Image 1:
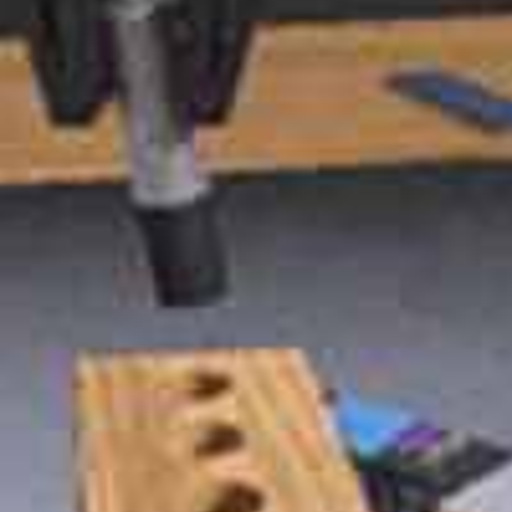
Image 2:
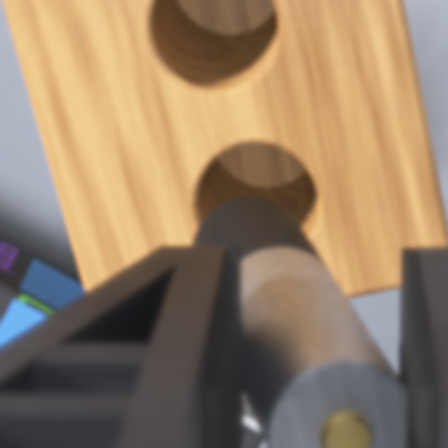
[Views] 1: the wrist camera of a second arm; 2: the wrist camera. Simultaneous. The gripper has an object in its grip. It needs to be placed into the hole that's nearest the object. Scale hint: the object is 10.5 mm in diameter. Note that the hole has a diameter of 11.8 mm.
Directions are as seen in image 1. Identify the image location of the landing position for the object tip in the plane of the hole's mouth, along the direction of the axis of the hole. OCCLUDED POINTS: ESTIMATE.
[193, 381]

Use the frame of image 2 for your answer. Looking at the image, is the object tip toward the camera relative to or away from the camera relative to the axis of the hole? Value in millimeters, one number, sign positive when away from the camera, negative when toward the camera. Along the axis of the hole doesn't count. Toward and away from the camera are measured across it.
0.7

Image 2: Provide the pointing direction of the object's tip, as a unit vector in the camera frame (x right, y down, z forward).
[-0.21, -0.41, 0.89]

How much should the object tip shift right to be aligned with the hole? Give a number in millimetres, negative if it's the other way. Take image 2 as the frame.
0.2

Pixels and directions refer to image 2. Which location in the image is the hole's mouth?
[257, 204]

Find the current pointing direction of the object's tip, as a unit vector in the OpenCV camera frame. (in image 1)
[0.25, 0.89, 0.38]

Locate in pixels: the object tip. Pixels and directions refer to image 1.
[193, 298]

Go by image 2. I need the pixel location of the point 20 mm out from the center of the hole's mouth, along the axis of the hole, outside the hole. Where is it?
[249, 266]

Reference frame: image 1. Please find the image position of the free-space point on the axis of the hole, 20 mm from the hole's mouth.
[190, 260]

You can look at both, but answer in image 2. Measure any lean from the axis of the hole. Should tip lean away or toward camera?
toward

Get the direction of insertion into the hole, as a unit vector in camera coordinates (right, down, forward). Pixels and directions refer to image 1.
[0.08, 0.90, 0.43]

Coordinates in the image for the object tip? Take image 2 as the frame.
[248, 252]

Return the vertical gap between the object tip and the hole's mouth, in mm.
13.8 mm

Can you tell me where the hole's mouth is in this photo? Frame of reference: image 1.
[190, 383]

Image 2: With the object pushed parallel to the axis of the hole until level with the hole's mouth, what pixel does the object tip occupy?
[253, 211]

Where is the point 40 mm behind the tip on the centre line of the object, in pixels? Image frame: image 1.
[139, 31]

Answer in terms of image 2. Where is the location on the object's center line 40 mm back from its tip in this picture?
[333, 412]

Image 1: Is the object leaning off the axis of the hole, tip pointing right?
Yes

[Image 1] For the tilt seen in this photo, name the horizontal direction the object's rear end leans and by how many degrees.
Left, 11°

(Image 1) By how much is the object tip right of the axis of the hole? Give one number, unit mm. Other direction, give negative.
0.4
